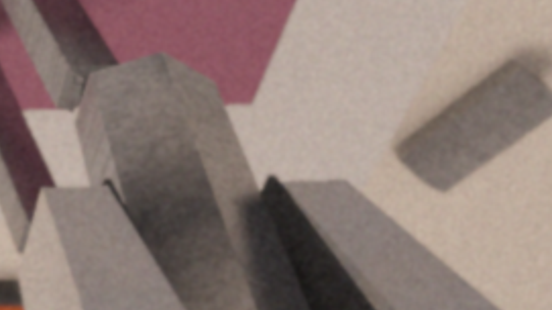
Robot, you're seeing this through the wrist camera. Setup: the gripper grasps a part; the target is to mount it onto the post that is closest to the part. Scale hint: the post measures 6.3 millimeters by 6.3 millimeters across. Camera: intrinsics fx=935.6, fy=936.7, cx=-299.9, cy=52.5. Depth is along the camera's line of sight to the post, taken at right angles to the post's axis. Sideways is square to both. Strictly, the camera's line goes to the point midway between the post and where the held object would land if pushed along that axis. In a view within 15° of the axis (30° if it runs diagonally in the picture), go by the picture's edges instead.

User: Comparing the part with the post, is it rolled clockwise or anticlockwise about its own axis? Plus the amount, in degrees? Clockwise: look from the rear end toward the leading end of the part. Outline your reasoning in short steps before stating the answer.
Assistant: Across its leading end, its midline runs from [81, 96] to [202, 104]
Matched to the post, that would run from [81, 96] to [202, 105]
So it's rolled about 1° anticlockwise
Answer: anticlockwise, 1°
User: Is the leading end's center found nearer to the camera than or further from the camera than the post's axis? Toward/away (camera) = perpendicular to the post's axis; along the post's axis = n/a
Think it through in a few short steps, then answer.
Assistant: Leading end at [141, 100], post at [93, 95]
Gap along the axis ≈ 4.9 mm
Pushed straight on, it lands at [124, 73]
Its miss has a component of 6.5 px nearer to the camera
Scale that way ≈ 6.48 px/mm
Offset = 6.5 / 6.48 = 1.0 mm
Answer: nearer
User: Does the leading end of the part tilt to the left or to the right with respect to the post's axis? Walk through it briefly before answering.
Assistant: Leading end at [141, 100]
20 mm back along its center line: [189, 249]
If it were straight, that would be at [230, 239]
The difference has a component of 40.4 px to the left
At about 11.75 px/mm, that's 40.4 / 11.75 = 3.4 mm
Its rear end leans asin(3.4 / 20) = 10° that way, so its leading end points to the right
Answer: right
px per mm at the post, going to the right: 9.3
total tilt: 10°
